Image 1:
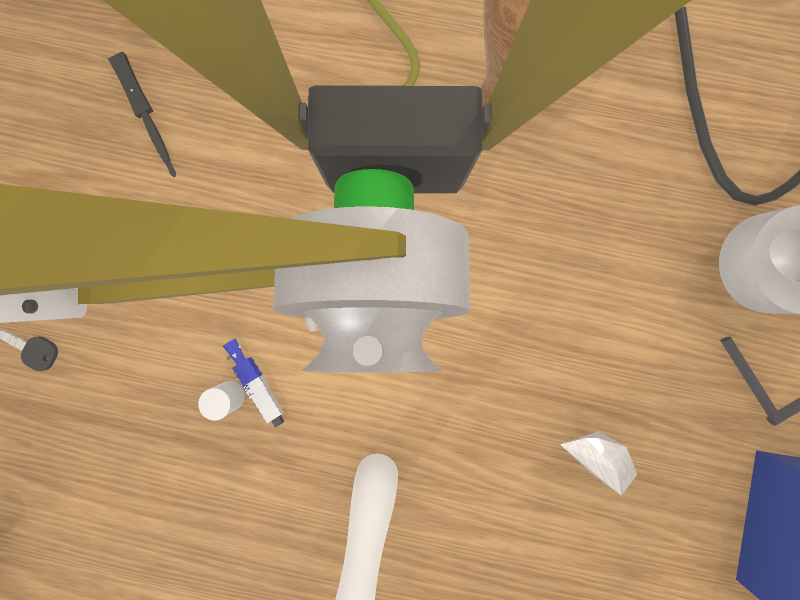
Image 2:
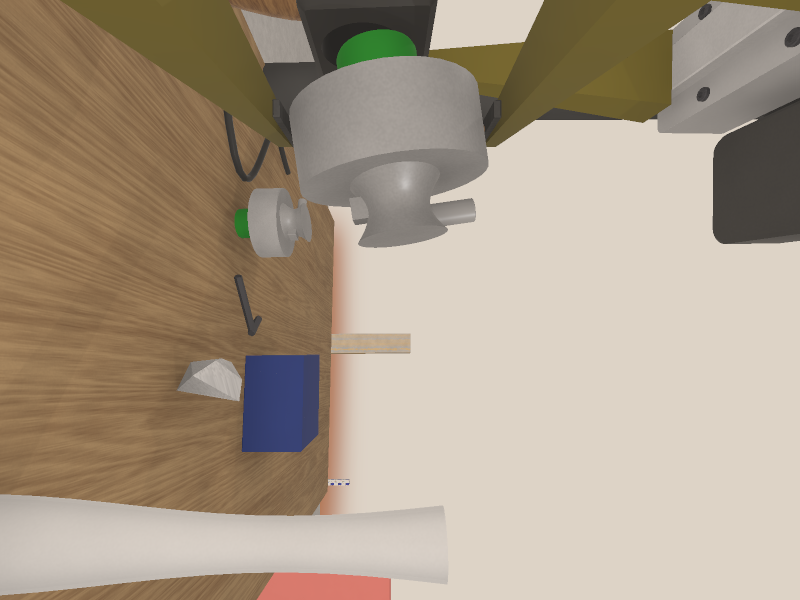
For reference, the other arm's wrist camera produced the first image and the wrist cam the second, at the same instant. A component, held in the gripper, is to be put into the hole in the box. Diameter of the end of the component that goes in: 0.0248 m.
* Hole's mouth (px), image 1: [384, 179]
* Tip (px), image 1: [374, 186]
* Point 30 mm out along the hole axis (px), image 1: [384, 271]
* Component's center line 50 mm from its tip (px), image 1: [372, 346]
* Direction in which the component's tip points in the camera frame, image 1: [0.00, -0.99, 0.14]
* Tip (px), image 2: [375, 54]
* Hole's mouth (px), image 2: [363, 49]
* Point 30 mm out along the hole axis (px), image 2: [368, 145]
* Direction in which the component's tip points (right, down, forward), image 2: [-0.15, -0.99, -0.02]
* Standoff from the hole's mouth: 3.5 mm
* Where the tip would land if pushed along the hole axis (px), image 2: [375, 43]
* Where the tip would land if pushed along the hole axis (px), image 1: [374, 175]
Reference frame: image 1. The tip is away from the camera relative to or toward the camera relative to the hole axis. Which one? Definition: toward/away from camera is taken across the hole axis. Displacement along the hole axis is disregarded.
Toward
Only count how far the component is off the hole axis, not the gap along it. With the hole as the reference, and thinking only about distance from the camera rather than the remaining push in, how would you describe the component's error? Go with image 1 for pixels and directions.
Closer to the camera than the target
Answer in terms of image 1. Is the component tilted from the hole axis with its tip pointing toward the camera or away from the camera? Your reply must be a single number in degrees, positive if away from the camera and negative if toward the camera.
5.4
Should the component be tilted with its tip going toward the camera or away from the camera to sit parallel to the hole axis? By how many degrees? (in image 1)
Toward, 5.4°
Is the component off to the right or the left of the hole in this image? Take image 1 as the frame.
The left
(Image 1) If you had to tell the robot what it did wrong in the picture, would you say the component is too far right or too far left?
I'd say it's too far left.
